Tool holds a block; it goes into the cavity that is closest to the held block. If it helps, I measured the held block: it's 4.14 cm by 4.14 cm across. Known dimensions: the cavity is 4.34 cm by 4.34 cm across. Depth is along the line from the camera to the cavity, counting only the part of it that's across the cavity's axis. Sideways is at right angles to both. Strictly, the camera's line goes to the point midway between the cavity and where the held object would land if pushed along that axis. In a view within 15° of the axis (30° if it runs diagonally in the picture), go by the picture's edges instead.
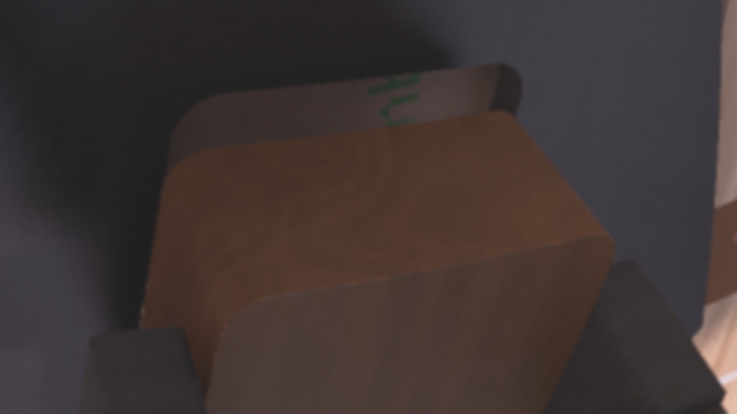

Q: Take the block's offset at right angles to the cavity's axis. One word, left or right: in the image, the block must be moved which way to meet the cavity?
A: right
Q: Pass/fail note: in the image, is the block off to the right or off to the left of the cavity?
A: Off to the left
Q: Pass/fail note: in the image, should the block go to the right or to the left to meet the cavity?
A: To the right
